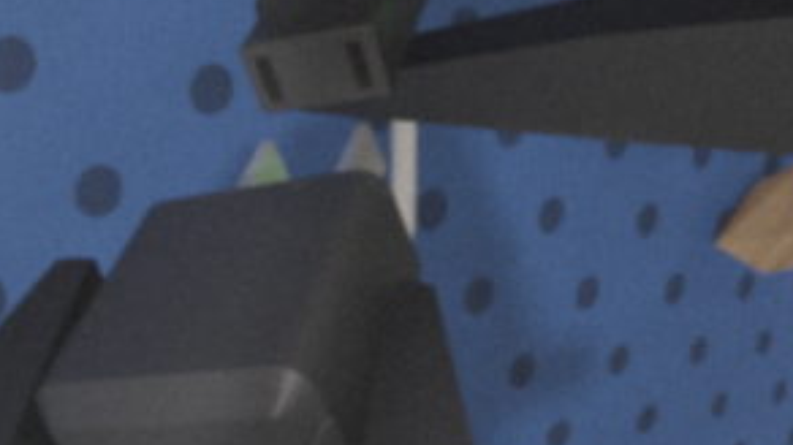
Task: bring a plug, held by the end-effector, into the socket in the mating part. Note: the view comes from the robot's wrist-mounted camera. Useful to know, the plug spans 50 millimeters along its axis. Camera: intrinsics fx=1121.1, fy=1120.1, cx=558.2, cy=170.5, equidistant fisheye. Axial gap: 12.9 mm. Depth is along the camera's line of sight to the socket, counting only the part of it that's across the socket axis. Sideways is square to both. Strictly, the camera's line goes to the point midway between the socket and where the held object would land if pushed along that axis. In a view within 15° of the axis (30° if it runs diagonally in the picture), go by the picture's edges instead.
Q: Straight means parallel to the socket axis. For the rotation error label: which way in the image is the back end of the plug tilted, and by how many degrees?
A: Left, 2°

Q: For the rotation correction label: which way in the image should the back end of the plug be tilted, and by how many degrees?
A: Right, 2°

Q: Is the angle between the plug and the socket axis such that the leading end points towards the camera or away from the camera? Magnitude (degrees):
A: Away, 1 deg

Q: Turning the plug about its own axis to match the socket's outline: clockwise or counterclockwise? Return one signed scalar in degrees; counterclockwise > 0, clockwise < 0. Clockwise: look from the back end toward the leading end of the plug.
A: -3

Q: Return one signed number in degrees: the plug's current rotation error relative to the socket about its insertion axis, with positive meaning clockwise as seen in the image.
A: -3

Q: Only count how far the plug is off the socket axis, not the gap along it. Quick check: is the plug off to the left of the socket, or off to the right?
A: It's off to the right.

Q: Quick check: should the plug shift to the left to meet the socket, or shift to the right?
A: It should shift to the left.

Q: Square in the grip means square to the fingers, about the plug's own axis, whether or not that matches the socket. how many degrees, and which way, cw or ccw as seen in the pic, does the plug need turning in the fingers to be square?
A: 16° cw
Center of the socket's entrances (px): (313, 72)
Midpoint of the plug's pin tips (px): (323, 152)
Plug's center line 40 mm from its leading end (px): (213, 387)
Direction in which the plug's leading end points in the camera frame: [0.10, -0.56, 0.83]
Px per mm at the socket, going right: 7.7
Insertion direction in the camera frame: [0.08, -0.58, 0.81]
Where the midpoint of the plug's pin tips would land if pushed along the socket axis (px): (348, 96)
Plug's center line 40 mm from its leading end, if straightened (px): (223, 394)
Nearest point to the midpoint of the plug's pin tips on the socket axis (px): (286, 127)
